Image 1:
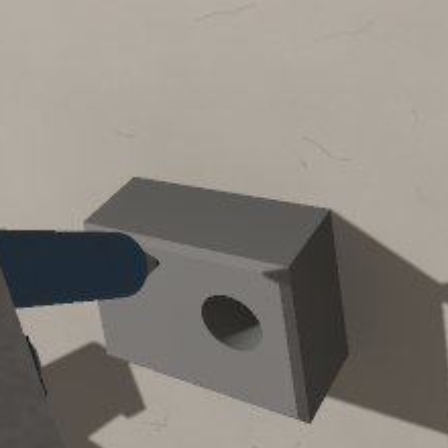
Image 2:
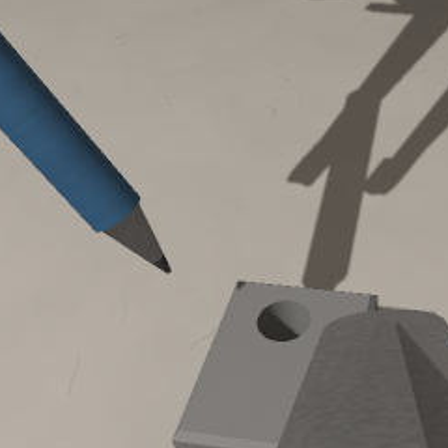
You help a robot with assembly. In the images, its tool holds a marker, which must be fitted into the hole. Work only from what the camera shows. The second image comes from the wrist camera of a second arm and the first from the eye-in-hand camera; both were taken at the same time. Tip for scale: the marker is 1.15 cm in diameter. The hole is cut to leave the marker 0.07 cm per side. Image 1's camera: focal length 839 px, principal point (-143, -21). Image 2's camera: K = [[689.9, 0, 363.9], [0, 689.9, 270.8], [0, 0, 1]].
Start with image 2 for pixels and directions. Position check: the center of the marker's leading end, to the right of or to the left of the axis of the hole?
left

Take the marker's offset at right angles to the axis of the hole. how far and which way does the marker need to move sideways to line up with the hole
22.2 mm right

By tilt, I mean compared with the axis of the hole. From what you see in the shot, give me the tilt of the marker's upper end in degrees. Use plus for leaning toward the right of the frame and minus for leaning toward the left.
-23.7°

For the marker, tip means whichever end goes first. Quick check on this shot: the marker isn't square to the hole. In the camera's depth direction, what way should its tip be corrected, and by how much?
Away from the camera, 17.2°

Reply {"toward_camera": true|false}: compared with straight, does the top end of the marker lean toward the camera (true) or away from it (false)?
{"toward_camera": false}

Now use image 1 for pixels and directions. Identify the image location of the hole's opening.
(231, 323)

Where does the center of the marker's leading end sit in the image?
(156, 262)

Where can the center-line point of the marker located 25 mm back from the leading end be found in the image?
(96, 265)

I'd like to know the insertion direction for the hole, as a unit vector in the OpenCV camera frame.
[0.70, -0.28, 0.66]

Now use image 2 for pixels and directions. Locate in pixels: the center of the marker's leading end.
(169, 272)

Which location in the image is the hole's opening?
(284, 320)

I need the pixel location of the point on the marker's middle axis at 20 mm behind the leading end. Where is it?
(107, 202)

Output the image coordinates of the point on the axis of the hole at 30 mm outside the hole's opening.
(268, 224)

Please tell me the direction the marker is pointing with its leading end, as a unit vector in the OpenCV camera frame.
[0.49, 0.71, 0.51]

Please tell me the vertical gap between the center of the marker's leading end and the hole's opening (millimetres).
17.4

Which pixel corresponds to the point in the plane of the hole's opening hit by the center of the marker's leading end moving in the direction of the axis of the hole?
(186, 324)

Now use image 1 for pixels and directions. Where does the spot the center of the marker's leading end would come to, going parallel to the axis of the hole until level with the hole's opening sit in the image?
(195, 221)
